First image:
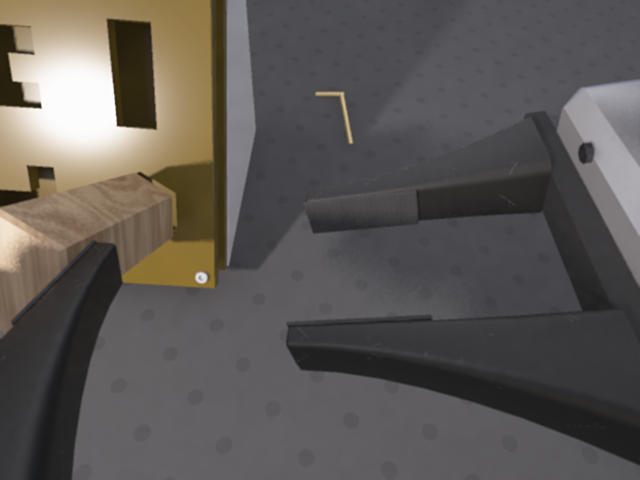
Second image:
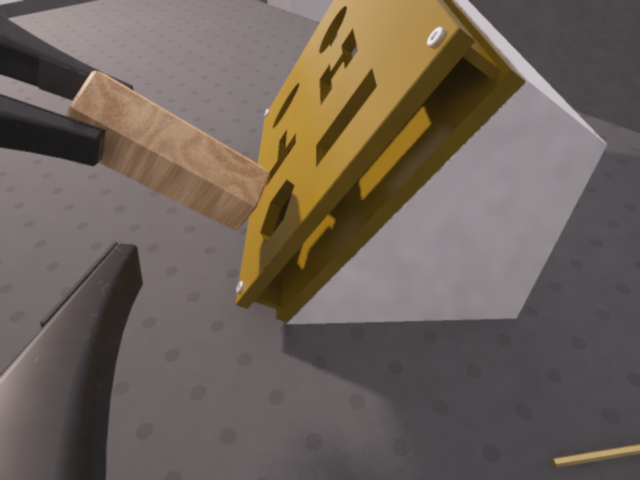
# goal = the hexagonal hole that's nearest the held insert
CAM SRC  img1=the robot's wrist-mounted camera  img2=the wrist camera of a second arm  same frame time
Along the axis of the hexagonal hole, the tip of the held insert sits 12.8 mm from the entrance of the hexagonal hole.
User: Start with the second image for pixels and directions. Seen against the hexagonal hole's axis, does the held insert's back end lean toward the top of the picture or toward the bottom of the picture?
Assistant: Up
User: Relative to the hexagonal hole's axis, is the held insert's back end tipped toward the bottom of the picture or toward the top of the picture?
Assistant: Up
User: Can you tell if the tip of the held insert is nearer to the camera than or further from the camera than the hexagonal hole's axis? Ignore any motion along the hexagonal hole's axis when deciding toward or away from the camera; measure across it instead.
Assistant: Nearer
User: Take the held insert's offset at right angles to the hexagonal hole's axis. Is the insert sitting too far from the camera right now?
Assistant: No
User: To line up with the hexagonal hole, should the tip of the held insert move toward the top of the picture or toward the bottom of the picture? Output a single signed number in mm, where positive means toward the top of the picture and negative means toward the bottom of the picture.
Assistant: 0.2
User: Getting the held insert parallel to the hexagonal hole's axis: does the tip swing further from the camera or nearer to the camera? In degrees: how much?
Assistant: 2 deg nearer
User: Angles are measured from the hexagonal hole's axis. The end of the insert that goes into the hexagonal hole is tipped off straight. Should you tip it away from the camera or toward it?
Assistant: toward
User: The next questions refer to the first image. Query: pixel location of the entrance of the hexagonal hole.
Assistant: [142, 209]
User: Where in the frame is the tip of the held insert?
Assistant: [137, 213]
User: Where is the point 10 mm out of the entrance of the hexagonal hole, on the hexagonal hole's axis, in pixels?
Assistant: [132, 216]
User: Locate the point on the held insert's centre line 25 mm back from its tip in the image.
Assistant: [103, 230]
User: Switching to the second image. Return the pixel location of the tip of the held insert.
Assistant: [251, 199]
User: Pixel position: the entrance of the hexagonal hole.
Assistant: [276, 210]
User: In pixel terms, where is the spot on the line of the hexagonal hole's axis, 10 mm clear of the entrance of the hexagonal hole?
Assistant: [255, 200]
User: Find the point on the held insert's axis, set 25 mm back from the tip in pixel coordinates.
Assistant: [194, 168]
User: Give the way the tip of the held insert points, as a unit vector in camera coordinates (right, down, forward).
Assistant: [0.80, 0.43, 0.42]
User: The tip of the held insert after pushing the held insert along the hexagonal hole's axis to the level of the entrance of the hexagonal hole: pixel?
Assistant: [278, 211]
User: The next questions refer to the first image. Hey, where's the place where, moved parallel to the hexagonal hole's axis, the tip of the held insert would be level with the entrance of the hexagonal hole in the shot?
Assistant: [150, 204]
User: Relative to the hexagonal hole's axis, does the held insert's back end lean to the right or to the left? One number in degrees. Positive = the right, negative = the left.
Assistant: -1
